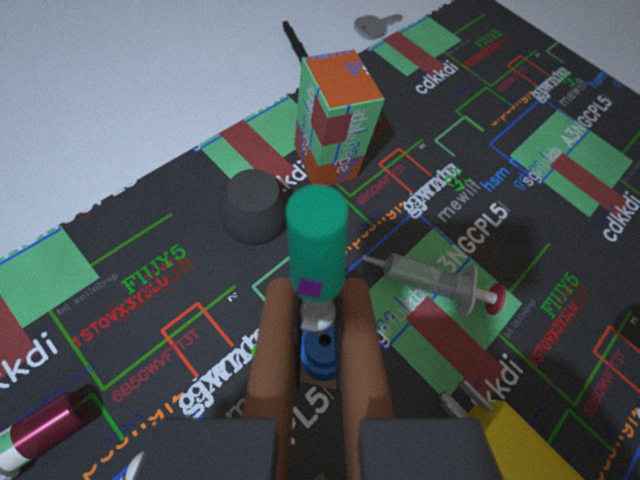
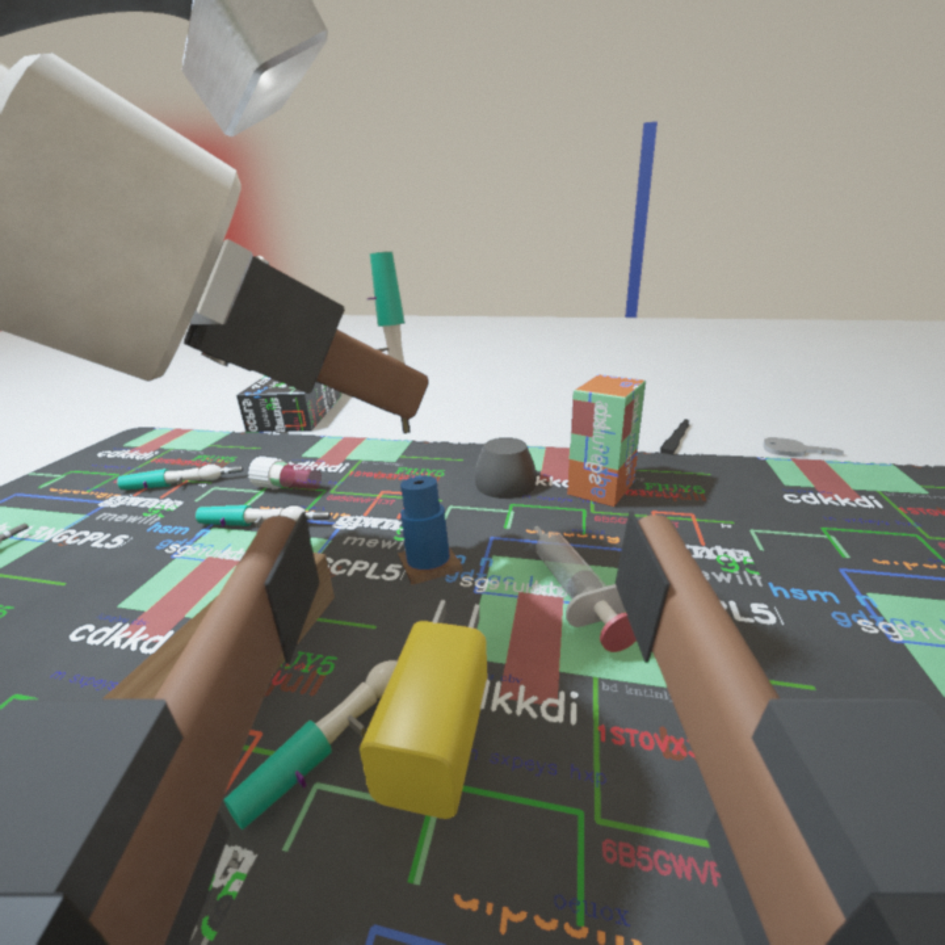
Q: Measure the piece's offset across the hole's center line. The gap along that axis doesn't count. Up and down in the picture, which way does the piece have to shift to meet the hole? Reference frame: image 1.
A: Up
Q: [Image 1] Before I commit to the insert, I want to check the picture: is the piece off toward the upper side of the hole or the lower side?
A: It's off toward the lower side in the picture.
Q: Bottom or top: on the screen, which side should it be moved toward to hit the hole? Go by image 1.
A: top
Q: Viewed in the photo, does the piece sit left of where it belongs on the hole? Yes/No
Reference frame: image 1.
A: Yes
